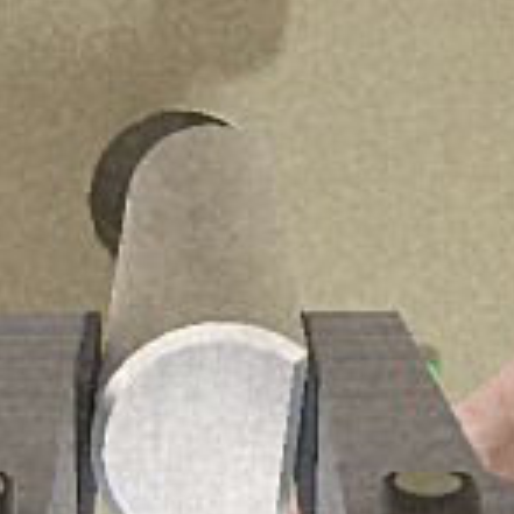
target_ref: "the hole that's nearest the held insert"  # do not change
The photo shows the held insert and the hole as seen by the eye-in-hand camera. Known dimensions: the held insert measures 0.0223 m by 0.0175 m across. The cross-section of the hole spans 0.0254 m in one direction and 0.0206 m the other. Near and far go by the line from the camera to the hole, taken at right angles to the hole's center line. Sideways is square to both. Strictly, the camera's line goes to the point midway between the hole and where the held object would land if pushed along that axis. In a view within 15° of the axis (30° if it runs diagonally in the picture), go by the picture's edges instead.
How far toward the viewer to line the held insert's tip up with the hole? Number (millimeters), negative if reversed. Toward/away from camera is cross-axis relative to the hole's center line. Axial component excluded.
-1.6

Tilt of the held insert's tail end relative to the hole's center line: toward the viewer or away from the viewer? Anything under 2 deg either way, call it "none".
toward

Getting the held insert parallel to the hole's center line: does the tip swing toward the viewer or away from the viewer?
toward

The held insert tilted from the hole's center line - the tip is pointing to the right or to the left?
right

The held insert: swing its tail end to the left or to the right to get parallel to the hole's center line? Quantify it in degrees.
right, 4.9 deg

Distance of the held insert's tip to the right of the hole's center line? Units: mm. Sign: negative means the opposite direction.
3.6

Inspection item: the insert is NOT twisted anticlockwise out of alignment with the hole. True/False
True

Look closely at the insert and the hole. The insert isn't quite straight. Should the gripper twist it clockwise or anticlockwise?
anticlockwise

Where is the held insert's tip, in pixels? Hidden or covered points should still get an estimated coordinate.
[210, 205]

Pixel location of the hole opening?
[180, 199]

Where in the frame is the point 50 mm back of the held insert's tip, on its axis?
[215, 317]

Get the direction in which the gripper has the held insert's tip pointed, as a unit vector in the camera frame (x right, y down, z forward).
[0.00, -0.26, 0.97]

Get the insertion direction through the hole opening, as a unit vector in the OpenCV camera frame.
[-0.10, -0.28, 0.95]

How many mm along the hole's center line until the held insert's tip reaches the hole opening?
13.7 mm

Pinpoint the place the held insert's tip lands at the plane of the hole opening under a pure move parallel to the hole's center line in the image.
[199, 180]

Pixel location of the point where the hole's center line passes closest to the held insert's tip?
[189, 226]
